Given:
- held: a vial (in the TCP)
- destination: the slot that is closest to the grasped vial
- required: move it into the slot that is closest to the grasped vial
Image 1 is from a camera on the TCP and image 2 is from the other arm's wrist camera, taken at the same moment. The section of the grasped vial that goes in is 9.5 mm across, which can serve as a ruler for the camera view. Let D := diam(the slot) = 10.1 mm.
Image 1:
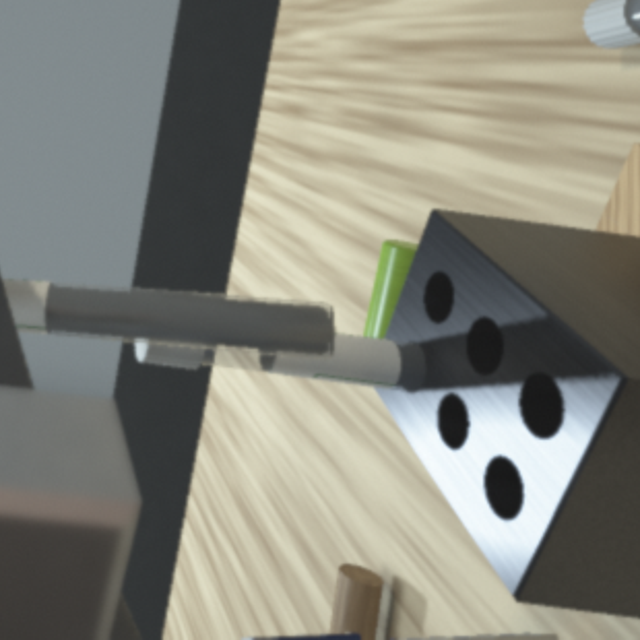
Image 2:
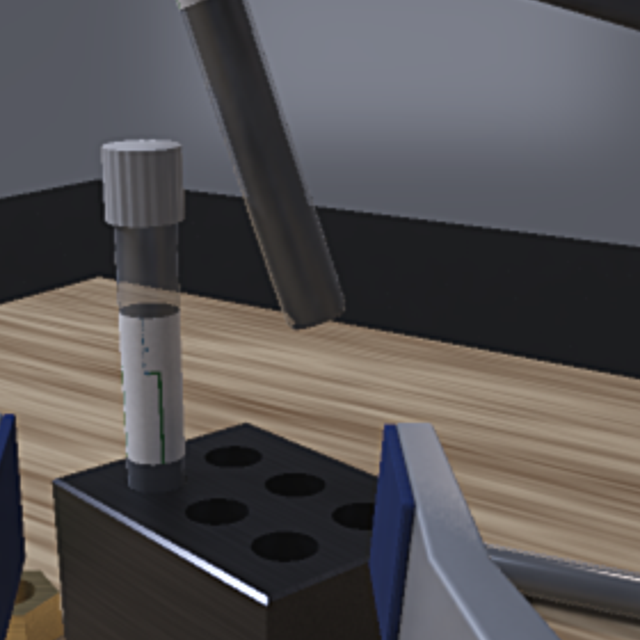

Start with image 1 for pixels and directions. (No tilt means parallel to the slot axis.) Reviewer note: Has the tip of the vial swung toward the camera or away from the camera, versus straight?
The tip has swung 18° toward the camera.
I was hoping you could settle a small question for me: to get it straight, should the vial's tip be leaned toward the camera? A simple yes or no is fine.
No
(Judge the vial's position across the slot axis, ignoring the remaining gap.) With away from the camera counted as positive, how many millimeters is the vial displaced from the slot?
-3.9 mm
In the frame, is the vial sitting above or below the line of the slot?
Below
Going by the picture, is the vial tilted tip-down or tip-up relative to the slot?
tip-up
